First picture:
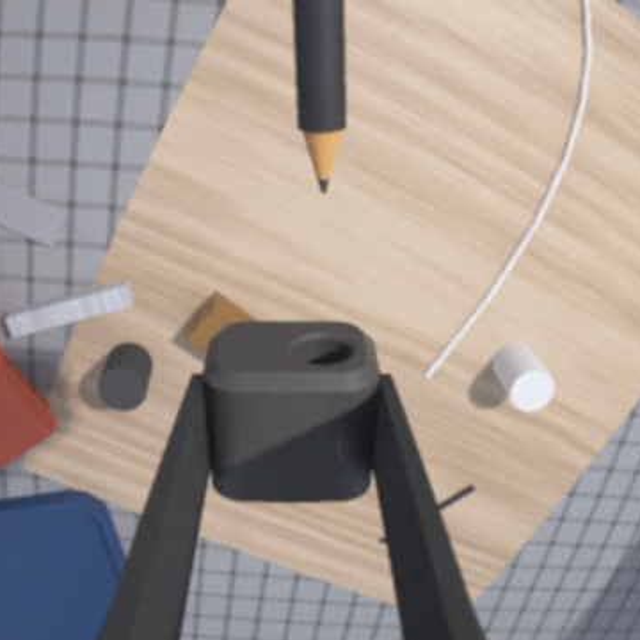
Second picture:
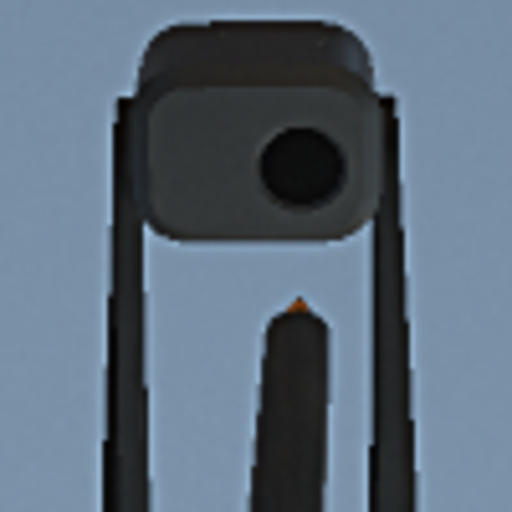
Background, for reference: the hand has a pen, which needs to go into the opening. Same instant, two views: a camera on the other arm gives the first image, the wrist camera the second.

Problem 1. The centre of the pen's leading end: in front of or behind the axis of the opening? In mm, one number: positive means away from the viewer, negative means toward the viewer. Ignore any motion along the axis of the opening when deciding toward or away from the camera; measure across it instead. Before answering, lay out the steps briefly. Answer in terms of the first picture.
The first picture: leading end at [323, 193], opening at [322, 348]
The second picture: leading end at [299, 300], opening at [300, 168]
Let g be the gap along the axis, d the offset away from the first picture's camera, and s the offset to the right in the first picture
s ≈ -0.3 mm
In the first picture it looks 23.2 mm out along the axis: 0.87 g + 0.49 d = 23.2
In the second picture it looks 14.8 mm out along the axis: 0.29 g - 0.95 d + 0.1 s = 14.8
Solving: g = 30.3 mm, d = -6.4 mm
So: -6.4
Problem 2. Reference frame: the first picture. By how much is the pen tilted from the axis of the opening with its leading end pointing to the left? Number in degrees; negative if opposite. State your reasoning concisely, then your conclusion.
Leading end at [323, 193]
20 mm back along its center line: [320, 62]
If it were straight, that would be at [325, 60]
The difference has a component of 5.5 px to the left
At about 7.2 px/mm, that's 5.5 / 7.2 = 0.8 mm
Its rear end leans asin(0.8 / 20) = 2° that way, so its leading end points to the right
So: -2
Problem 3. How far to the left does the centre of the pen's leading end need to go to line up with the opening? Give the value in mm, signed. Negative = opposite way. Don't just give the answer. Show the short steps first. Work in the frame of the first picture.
Leading end at [323, 193], opening at [322, 348]
Gap along the axis ≈ 30.1 mm
Pushed straight in, it lands at [320, 366]
Its miss has a component of 1.8 px to the left
Scale that way ≈ 5.87 px/mm
Offset = 1.8 / 5.87 = 0.3 mm
So: -0.3
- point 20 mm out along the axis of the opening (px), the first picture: [324, 240]
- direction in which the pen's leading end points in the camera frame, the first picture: [0.04, 0.79, 0.62]
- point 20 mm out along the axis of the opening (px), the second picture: [303, 218]
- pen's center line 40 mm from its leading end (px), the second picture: [289, 466]
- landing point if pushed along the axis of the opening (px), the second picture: [295, 216]
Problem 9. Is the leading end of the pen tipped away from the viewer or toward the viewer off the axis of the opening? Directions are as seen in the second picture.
toward
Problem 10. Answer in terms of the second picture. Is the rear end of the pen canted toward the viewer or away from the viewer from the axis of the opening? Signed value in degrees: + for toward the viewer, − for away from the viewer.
-3
